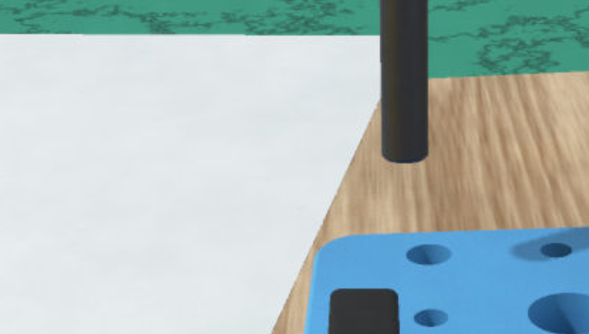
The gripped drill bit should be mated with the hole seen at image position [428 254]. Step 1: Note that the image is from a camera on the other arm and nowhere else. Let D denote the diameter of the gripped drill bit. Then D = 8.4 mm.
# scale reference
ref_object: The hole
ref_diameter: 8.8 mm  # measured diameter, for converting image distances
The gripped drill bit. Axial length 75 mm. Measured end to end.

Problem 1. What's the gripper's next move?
Swing the gripped drill bit's tail end 10° toward the camera, pivoting on its bottom. Shift the gripped drill bit 3.7 mm right and 9.1 mm away from the camera. Then slide it straight in.
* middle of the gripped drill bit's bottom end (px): (405, 159)
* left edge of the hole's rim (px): (406, 255)
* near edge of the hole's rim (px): (429, 265)
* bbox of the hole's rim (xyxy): [406, 244, 451, 265]
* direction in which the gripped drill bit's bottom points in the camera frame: [0.02, 0.97, 0.23]
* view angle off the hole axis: 63°
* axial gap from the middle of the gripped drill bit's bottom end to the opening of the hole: 23.9 mm
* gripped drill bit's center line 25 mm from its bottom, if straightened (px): (399, 25)
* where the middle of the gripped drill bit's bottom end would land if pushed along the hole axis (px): (410, 277)
